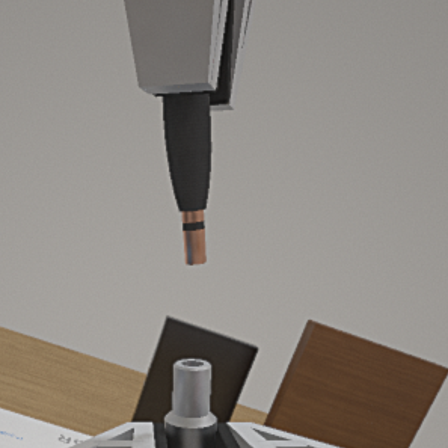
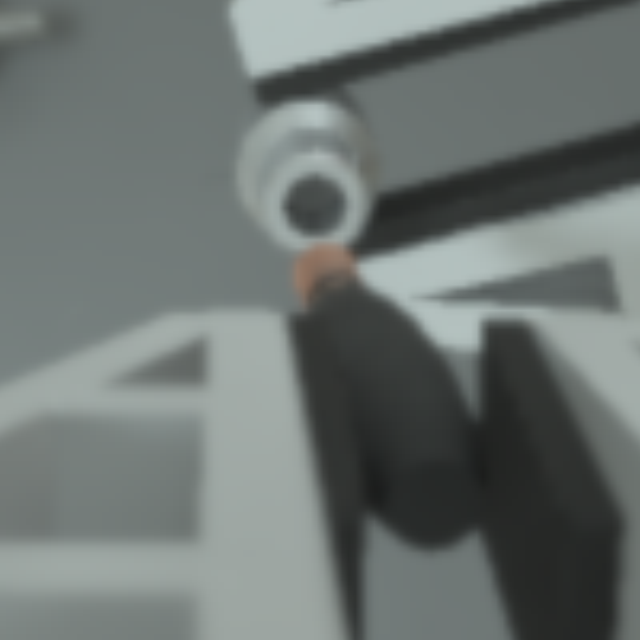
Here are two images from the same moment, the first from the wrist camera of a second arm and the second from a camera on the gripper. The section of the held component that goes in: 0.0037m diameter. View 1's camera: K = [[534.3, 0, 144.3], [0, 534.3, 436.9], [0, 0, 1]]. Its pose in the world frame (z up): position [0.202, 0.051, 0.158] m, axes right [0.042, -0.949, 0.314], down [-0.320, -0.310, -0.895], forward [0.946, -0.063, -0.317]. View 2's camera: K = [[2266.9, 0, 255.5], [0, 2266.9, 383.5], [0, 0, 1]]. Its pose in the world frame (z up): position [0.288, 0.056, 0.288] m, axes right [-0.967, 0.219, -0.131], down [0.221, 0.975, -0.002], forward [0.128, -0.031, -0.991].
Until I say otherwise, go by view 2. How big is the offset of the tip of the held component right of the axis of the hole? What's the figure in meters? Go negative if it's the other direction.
-0.0002

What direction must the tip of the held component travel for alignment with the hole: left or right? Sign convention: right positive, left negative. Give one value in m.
0.0002

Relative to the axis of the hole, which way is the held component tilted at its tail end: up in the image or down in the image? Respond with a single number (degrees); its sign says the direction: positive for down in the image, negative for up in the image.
5

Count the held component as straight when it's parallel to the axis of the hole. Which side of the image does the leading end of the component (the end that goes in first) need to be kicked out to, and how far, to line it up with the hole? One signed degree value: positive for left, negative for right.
-6°

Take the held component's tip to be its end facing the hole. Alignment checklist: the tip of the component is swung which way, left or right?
left

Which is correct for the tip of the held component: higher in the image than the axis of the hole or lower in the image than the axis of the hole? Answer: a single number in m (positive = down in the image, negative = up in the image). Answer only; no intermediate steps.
0.0001
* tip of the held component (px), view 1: [195, 263]
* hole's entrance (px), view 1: [192, 363]
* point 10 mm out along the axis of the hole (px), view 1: [194, 308]
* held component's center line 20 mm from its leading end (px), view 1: [187, 130]
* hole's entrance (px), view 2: [315, 206]
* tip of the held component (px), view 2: [324, 272]
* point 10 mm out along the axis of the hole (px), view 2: [321, 240]
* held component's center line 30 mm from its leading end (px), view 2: [422, 481]
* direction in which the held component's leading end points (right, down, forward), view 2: [-0.12, -0.36, 0.93]
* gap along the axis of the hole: 0.0177 m
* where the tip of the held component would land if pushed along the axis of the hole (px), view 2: [312, 207]
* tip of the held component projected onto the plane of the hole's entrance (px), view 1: [192, 363]

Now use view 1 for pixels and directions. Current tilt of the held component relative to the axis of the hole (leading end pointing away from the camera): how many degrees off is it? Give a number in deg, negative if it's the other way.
5

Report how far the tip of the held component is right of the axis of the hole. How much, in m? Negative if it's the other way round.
-0.0001
